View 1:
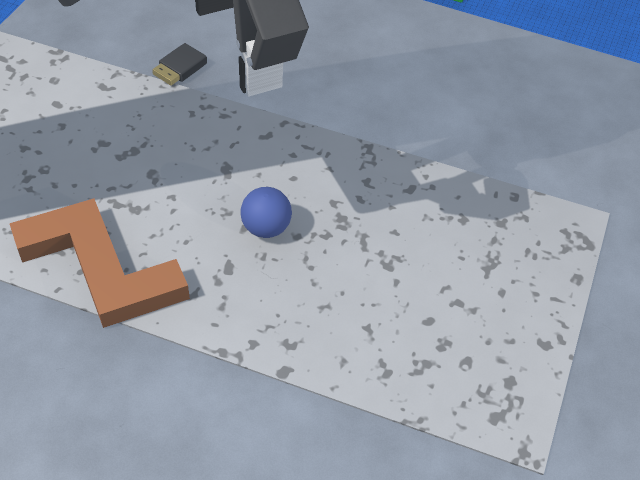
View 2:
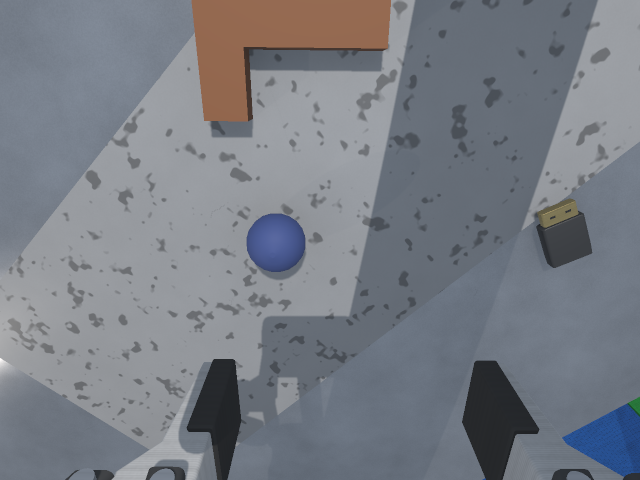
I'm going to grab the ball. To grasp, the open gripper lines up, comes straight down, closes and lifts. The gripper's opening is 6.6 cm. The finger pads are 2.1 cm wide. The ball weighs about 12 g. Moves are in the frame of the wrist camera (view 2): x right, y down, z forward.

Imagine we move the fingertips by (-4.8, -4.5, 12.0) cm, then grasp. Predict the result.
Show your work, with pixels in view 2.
Open fingertips: (203, 236) and (311, 237)
Their height above the table: 0.2 cm
Way in: clear.
The fingers overlap it by 3.1 cm from their tips.
Width at the pads: 3.3 cm
Once gripped, the pads press on it head-on.
Weight: about 12 g
Center of mass: (276, 242), 0.3 cm horizontally from the middle of where it's gripped
The pads can hold that.
Answer: It's held firmly, and lifts cleanly.

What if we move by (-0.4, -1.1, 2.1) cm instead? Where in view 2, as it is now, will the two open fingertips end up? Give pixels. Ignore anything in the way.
(240, 334) and (431, 335)

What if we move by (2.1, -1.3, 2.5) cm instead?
(312, 327) and (498, 328)
